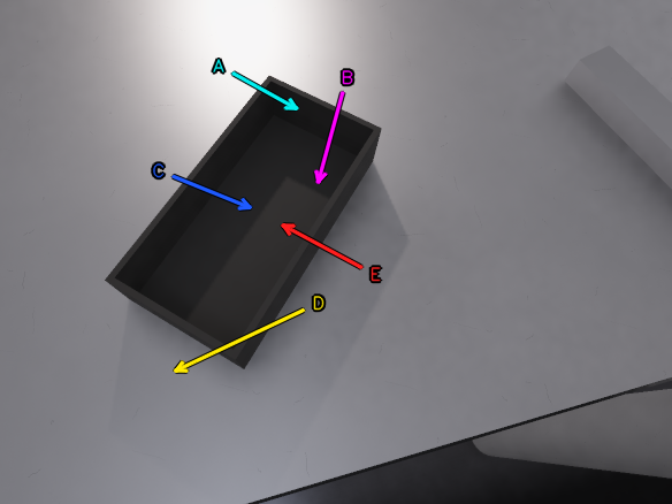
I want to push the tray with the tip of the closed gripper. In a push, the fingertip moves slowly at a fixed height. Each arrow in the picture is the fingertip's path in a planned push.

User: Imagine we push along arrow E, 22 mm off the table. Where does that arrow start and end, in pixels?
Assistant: From (361, 267) to (283, 225)

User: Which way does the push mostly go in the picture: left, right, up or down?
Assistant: left

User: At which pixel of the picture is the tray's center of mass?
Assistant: (258, 216)

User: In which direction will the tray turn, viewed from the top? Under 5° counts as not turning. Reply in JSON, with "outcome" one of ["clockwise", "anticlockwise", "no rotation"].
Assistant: {"outcome": "no rotation"}
